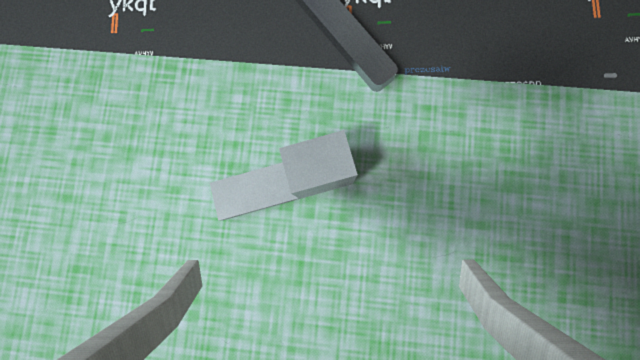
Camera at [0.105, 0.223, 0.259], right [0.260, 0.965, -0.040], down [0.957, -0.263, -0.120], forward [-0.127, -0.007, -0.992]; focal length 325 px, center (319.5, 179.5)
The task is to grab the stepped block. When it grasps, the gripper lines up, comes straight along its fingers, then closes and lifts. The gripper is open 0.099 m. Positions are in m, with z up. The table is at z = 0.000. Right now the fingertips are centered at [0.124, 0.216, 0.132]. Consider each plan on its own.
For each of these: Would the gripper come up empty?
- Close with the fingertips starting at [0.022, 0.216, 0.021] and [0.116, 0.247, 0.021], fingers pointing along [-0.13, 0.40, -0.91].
No
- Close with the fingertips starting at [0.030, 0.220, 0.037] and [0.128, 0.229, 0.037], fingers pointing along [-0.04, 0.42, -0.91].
No
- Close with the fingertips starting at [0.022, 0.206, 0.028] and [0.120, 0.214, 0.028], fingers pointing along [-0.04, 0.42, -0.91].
No
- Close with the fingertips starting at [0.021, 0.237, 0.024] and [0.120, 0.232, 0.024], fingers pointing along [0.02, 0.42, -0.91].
No
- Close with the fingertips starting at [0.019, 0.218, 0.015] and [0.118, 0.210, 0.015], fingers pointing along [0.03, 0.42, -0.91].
No
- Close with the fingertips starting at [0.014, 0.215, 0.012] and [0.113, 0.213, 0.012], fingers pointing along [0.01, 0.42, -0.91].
No
